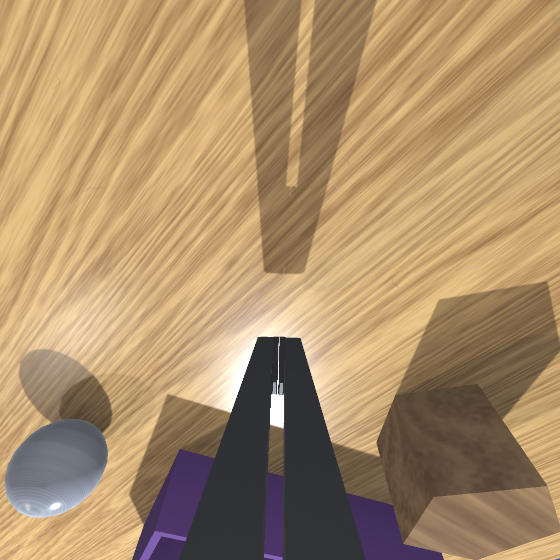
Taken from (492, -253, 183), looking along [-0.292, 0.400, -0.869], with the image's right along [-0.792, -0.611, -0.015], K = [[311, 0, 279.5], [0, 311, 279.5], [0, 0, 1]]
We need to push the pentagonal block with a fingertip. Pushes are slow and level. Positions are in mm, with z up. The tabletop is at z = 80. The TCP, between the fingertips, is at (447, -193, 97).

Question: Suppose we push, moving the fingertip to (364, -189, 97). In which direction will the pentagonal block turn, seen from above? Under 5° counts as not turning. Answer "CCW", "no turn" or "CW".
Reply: no turn
